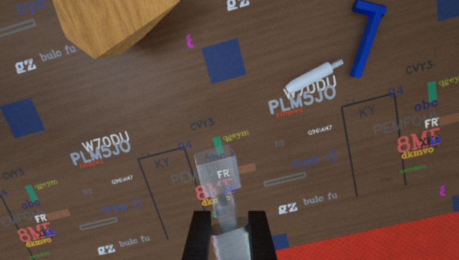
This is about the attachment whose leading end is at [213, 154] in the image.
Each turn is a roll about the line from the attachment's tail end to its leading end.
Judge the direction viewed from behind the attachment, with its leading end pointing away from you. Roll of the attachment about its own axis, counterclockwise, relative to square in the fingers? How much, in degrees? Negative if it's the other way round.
-14.7
